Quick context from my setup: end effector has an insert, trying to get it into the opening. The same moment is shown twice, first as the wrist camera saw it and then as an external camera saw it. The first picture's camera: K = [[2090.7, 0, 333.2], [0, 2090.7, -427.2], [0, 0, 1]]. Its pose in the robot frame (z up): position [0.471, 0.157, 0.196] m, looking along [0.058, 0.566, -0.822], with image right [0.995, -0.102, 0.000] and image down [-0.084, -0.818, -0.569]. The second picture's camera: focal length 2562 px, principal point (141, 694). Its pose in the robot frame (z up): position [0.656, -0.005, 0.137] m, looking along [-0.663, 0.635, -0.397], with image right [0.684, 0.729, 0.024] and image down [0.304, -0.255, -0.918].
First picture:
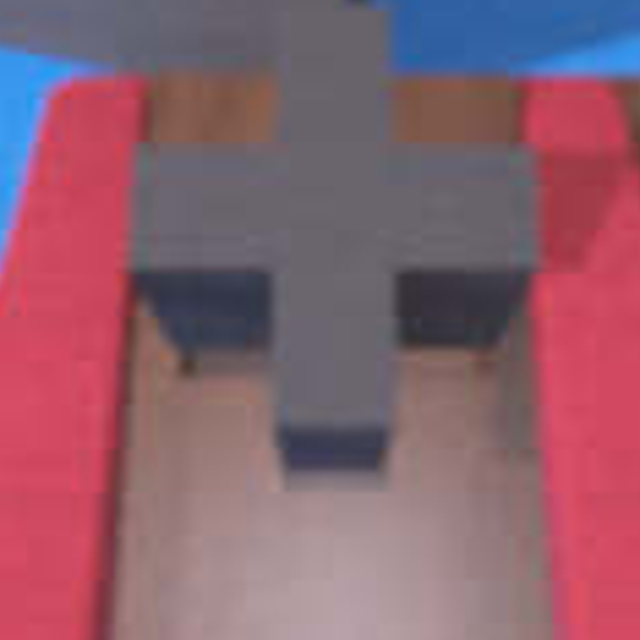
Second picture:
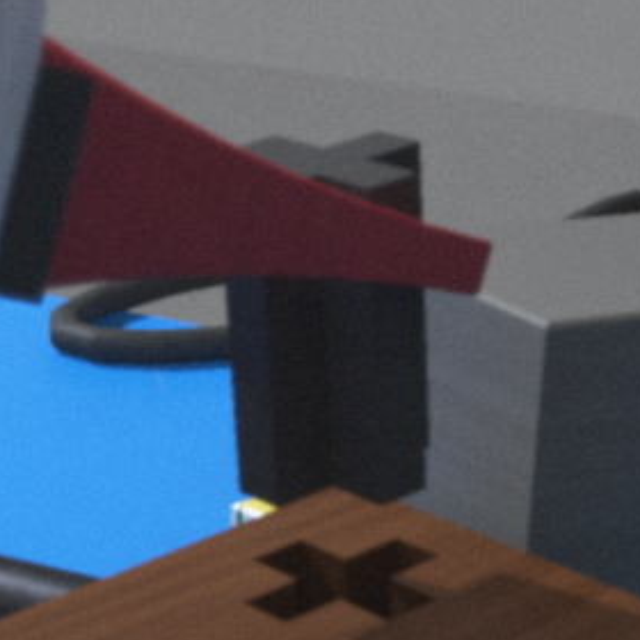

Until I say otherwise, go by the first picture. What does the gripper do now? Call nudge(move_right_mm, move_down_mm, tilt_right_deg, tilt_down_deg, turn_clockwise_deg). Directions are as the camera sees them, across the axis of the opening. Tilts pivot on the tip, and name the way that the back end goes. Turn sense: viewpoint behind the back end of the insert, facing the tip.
nudge(0.2, -0.1, 0, 0, 0)
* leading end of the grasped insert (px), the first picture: (333, 299)
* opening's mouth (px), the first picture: (335, 323)
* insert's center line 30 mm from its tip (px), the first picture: (333, 222)
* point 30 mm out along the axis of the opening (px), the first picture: (335, 259)
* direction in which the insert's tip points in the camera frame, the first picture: [0.00, 0.45, 0.89]
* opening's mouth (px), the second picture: (342, 579)
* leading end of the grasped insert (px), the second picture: (335, 469)
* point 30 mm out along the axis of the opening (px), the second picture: (330, 328)
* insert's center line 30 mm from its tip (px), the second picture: (322, 207)
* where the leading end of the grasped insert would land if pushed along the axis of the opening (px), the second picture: (341, 578)
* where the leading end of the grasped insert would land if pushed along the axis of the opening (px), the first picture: (333, 325)
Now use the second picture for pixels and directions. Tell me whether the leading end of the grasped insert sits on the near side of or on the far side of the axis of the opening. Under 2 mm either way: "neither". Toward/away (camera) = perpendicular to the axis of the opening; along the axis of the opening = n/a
neither
